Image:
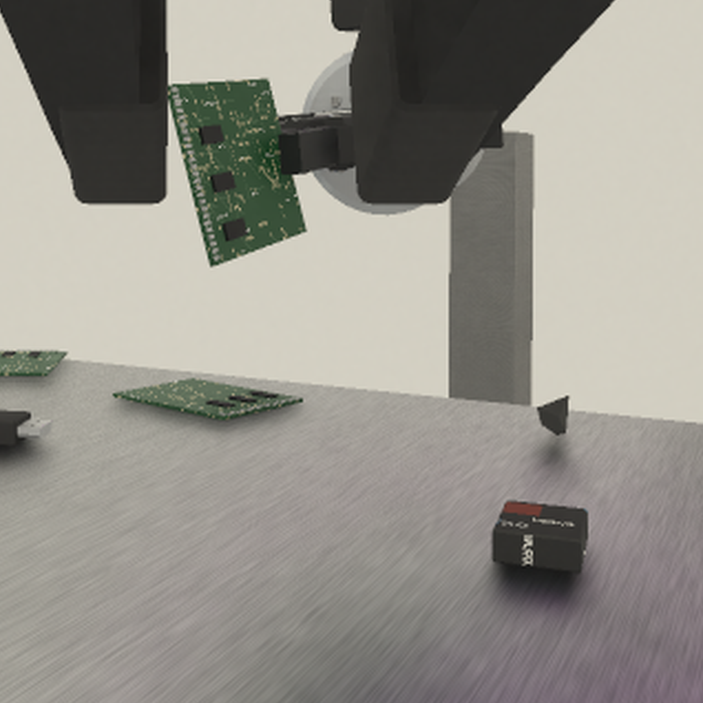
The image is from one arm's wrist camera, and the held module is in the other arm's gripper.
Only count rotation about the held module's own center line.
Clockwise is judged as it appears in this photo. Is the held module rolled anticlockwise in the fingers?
yes
